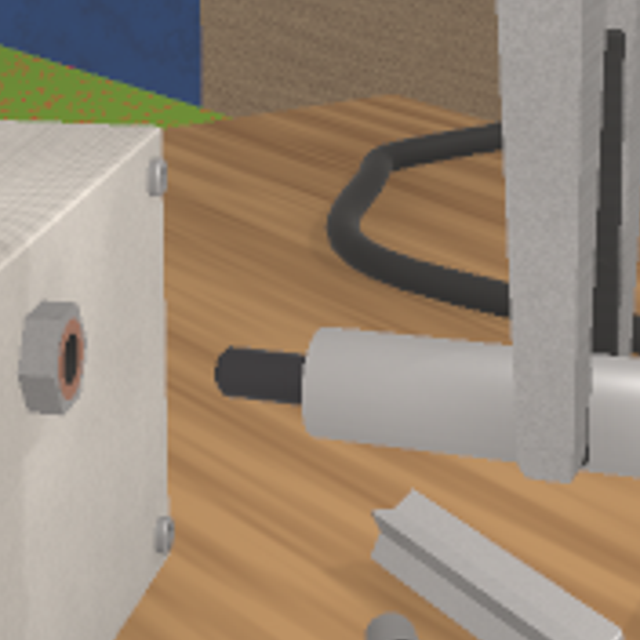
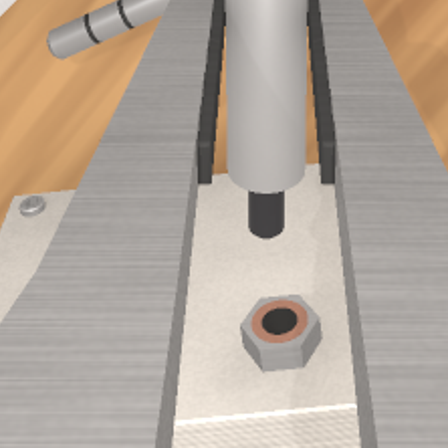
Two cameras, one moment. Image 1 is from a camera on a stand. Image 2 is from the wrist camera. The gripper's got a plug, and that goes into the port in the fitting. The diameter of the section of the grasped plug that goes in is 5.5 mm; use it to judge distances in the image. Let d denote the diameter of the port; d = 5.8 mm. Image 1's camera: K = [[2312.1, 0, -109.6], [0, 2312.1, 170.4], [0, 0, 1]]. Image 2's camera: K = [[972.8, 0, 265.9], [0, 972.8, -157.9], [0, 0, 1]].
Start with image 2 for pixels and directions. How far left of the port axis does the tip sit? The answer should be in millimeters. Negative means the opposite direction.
0
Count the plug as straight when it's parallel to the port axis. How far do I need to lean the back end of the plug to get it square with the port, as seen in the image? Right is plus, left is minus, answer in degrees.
-7°
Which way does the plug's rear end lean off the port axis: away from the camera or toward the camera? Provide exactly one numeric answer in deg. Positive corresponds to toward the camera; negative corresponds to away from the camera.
1
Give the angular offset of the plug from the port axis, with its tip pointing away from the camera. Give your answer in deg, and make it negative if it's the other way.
1
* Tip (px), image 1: (221, 370)
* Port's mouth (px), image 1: (70, 359)
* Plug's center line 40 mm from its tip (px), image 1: (599, 413)
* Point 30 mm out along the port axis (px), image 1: (341, 380)
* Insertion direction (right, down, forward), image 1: [-0.93, -0.05, 0.36]
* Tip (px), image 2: (266, 230)
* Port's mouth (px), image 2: (279, 321)
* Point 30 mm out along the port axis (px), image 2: (256, 157)
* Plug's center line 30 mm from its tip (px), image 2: (266, 56)
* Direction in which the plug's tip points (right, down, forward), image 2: [0.00, 0.96, 0.28]
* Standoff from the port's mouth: 17 mm
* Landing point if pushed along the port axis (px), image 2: (279, 321)
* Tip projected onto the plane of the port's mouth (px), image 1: (70, 358)
